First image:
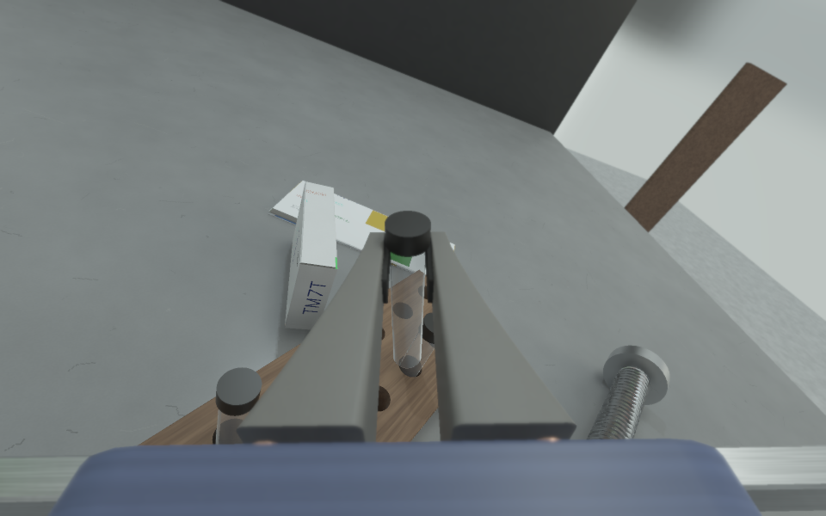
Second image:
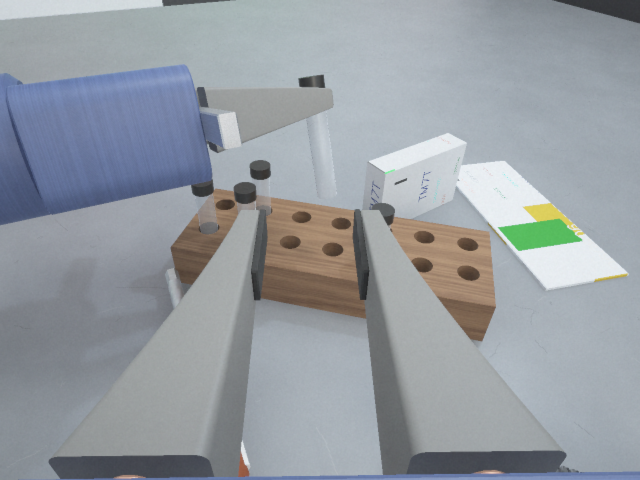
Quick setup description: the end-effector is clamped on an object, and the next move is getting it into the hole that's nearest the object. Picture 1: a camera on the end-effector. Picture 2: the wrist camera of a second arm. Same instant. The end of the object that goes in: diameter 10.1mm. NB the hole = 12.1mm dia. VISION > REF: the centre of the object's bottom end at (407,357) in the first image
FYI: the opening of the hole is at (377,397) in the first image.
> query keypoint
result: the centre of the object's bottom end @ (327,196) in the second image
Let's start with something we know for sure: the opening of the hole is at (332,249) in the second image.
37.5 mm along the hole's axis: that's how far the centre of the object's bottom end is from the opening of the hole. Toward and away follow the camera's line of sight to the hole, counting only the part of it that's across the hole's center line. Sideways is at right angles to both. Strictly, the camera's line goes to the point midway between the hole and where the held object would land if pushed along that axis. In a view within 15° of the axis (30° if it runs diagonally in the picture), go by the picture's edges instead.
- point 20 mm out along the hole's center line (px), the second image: (334,221)
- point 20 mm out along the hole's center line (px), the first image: (391,372)
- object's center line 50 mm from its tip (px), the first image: (407,248)

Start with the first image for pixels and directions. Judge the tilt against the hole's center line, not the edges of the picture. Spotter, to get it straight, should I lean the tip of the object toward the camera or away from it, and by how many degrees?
Toward the camera, 10°

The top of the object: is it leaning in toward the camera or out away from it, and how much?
In toward the camera, 10 degrees
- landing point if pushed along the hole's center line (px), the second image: (324,251)
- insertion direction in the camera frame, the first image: [-0.36, 0.74, 0.57]
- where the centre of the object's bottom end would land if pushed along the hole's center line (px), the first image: (376,409)
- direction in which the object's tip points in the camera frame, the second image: [0.14, 0.92, 0.37]
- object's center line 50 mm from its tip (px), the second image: (313,95)

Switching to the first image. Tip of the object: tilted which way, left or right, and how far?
18° to the right

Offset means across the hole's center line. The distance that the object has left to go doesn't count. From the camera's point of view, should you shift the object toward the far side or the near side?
The far side

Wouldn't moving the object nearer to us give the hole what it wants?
No

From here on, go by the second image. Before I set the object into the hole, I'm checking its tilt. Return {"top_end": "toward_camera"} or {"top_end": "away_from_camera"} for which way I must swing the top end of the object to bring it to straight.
{"top_end": "toward_camera"}

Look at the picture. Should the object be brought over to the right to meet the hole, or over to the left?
right

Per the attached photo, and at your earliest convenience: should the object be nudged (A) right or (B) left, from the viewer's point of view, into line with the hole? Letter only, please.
A
